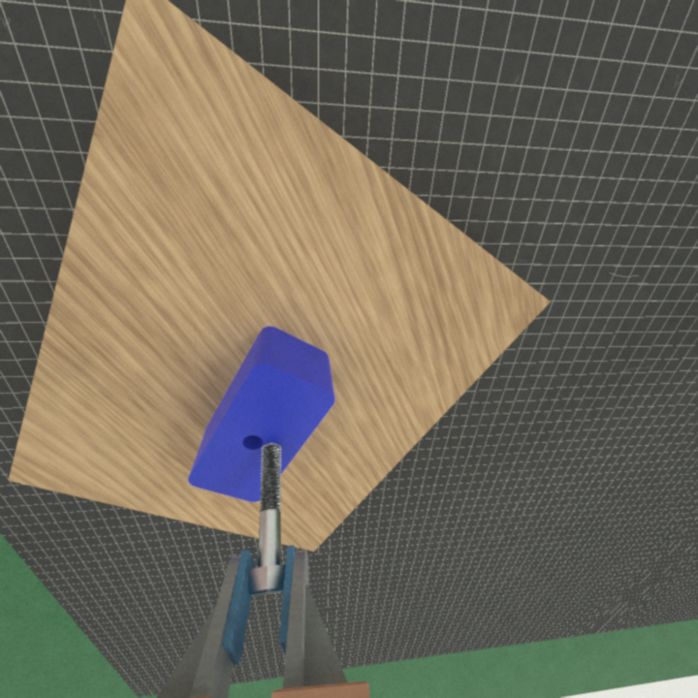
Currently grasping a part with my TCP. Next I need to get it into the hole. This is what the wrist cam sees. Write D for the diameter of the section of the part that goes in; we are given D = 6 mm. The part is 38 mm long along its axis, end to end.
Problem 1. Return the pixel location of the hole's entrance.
(252, 442)
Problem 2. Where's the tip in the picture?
(271, 446)
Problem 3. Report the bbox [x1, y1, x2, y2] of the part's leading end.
[262, 443, 280, 450]
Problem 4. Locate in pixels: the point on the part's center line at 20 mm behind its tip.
(270, 515)
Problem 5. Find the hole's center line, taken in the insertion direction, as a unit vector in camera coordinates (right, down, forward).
[-0.11, -0.50, 0.86]
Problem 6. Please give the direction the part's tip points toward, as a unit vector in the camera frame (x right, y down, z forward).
[-0.12, -0.78, 0.61]
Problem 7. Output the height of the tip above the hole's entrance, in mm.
1.1
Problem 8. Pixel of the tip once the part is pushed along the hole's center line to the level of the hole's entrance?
(271, 444)
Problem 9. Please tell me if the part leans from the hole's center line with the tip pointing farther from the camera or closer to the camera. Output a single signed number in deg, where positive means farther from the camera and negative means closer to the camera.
-21
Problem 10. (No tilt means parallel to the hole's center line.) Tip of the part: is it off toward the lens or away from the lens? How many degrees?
Toward the lens, 21°
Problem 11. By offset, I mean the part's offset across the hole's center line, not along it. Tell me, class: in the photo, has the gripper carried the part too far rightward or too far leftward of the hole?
It has carried it too far rightward.
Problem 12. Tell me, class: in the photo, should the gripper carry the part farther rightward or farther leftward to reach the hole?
It should carry it farther leftward.
